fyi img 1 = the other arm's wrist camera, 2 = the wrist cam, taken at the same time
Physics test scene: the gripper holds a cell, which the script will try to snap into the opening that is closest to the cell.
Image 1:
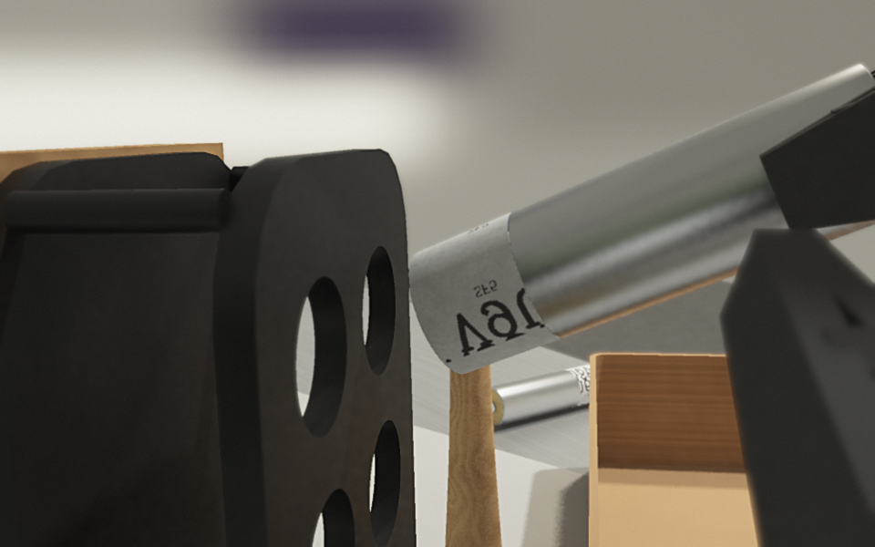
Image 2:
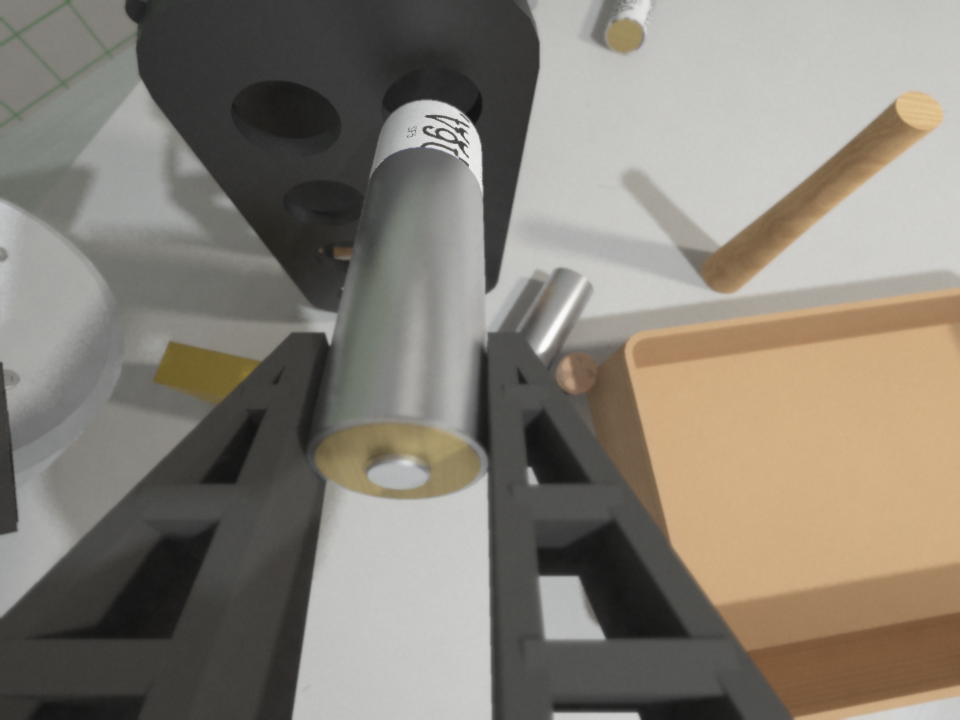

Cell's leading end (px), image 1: (440, 312)
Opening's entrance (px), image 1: (380, 310)
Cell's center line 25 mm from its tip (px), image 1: (583, 256)
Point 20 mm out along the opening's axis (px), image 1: (500, 312)
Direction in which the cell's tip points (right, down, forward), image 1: [-0.86, 0.36, 0.35]
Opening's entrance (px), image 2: (432, 110)
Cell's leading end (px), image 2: (430, 152)
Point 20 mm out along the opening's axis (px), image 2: (443, 191)
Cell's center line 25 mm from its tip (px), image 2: (422, 227)
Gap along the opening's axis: 10.5 mm
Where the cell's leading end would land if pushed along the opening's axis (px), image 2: (425, 110)
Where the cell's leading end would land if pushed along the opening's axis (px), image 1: (377, 311)

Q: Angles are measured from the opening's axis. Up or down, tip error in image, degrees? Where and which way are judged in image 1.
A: Down 21°

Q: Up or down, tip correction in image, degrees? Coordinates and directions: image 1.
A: Up 21°

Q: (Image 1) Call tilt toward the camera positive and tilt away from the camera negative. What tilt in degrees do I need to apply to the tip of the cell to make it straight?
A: +13°

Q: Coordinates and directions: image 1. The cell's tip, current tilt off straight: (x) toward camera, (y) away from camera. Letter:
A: y

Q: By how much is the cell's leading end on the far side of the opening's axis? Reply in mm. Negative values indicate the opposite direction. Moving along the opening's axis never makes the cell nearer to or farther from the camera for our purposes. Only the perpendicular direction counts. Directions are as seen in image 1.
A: -1.6

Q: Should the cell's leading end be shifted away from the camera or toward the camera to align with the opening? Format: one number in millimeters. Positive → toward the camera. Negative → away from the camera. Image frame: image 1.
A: -1.6

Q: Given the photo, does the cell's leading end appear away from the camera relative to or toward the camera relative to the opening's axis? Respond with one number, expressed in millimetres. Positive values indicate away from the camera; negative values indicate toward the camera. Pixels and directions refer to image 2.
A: -0.2
